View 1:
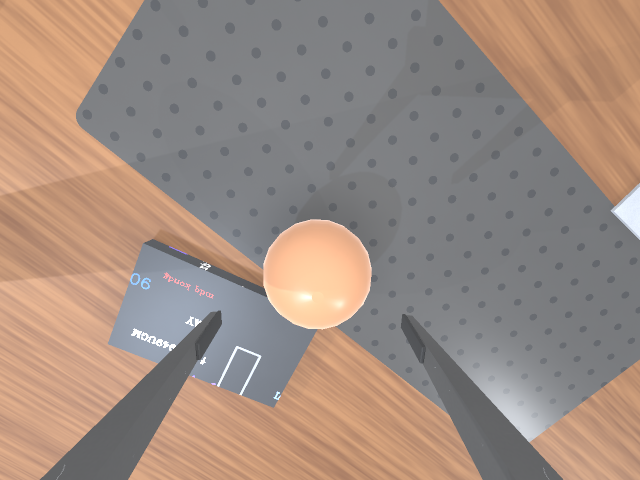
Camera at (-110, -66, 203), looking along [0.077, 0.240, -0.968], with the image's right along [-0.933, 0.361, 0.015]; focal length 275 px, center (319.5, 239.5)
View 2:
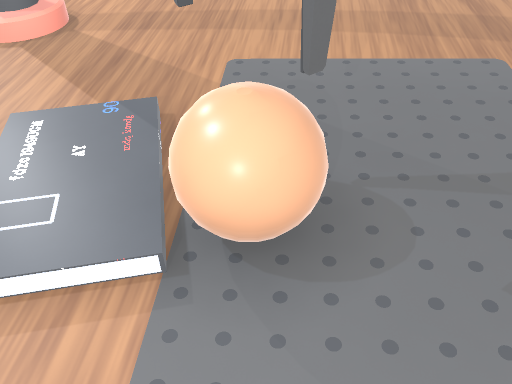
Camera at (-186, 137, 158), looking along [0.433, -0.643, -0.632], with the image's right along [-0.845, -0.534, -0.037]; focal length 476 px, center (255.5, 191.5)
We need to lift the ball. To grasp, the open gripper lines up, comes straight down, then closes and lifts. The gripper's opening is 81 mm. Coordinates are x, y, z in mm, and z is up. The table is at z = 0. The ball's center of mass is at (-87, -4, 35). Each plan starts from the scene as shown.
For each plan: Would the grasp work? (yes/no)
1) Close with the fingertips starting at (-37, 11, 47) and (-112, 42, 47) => no
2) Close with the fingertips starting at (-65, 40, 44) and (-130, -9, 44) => no
